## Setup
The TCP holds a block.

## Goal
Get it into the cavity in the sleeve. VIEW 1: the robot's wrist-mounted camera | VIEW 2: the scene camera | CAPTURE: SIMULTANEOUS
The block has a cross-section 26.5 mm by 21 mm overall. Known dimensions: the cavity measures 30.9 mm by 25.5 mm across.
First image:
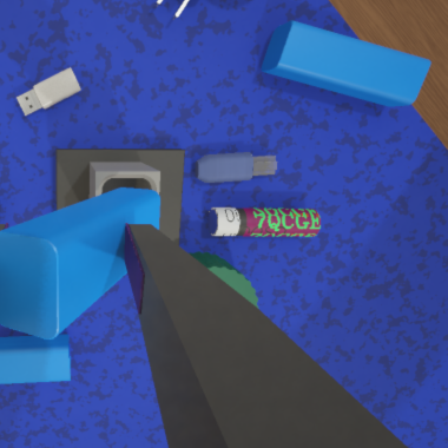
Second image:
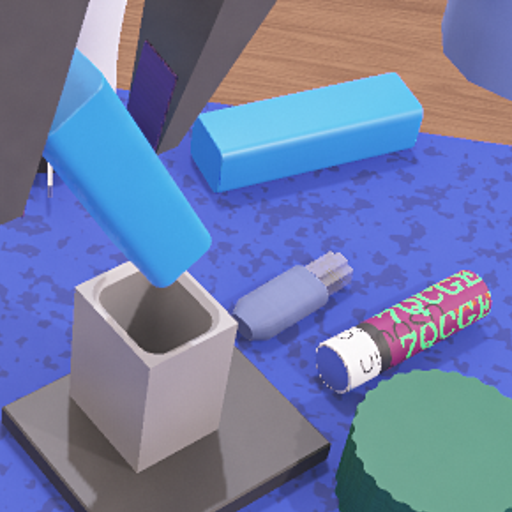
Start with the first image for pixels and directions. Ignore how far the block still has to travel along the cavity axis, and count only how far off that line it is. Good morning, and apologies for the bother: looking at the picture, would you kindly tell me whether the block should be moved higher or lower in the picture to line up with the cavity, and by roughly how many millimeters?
Lower, by 1.2 mm
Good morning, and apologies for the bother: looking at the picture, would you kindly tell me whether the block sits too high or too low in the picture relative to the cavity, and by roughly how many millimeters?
Too high, by 1.2 mm
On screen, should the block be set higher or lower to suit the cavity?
lower
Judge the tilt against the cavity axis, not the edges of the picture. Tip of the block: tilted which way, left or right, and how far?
30° to the right
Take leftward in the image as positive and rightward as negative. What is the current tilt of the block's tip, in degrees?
-30°
